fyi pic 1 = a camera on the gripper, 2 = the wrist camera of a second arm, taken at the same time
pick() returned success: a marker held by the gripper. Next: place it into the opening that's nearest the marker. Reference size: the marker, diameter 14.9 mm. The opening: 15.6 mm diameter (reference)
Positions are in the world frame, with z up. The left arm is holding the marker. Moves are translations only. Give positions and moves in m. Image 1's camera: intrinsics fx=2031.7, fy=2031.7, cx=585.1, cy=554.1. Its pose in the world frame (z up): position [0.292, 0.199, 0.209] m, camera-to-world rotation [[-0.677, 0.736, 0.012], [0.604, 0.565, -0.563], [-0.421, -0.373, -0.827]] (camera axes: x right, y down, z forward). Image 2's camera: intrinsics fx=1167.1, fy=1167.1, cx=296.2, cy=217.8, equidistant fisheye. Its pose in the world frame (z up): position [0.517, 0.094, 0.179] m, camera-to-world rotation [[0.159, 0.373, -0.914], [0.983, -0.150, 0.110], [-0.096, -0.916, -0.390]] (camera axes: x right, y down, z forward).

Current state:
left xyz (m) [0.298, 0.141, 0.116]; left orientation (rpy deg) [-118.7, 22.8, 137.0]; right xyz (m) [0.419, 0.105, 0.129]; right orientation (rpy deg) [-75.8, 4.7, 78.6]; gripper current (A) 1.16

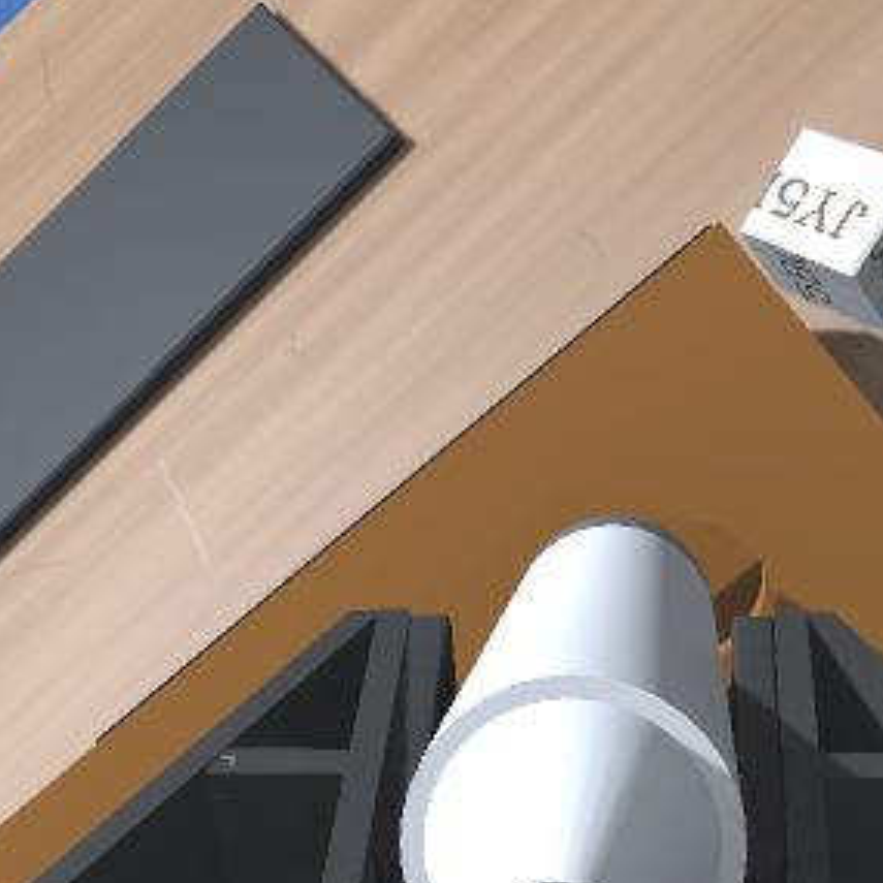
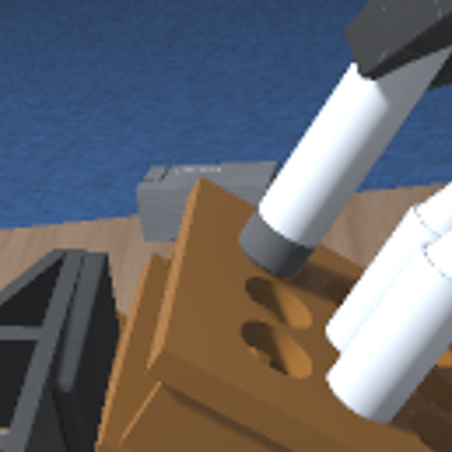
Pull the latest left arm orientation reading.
[-118.7, 22.8, 137.0]
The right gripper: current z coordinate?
0.129
